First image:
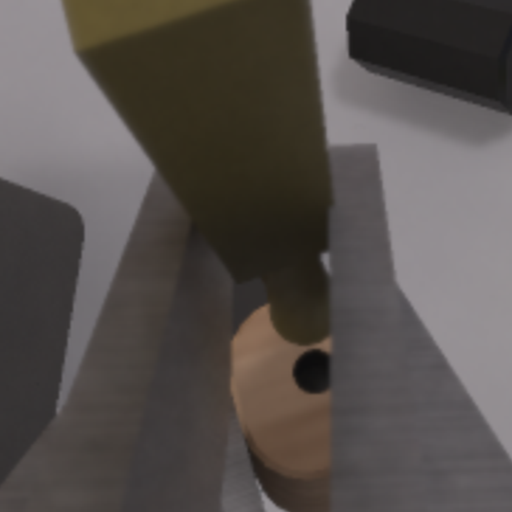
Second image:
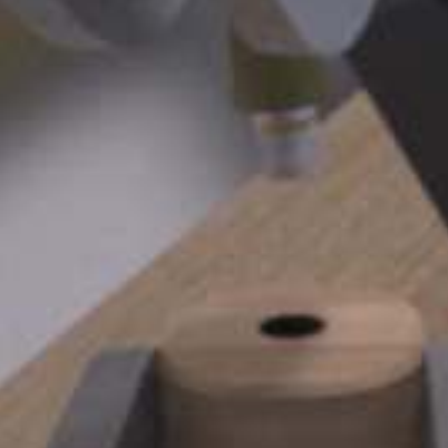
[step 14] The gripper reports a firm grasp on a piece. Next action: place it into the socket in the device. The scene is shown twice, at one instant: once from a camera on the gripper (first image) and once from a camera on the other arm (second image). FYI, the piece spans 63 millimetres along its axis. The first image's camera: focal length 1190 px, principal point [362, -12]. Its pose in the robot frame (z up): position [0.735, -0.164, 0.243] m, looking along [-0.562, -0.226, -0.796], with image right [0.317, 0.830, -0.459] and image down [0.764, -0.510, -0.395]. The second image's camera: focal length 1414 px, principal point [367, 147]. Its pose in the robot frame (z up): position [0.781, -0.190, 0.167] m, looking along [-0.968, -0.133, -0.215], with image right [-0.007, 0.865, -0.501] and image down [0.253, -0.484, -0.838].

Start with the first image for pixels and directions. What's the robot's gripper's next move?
Tilt the piece's rear end 4° to the right and 4° further from the camera, pivoting on its tip. Move the piece 1 mm nearer to the camera. Then push it straight in.
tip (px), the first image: [312, 323]
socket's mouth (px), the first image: [315, 371]
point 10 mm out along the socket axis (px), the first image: [311, 333]
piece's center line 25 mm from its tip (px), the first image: [275, 225]
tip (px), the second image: [292, 171]
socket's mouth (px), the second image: [292, 326]
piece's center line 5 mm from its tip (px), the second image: [282, 93]
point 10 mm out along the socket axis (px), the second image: [286, 173]
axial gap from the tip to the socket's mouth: 10 mm
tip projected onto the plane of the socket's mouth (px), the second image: [298, 320]
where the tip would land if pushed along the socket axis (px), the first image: [316, 360]

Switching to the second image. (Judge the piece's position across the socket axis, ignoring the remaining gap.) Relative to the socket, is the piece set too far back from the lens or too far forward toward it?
Too far back from the lens, 1 mm.

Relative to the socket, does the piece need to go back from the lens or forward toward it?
Forward toward the lens, 1 mm.
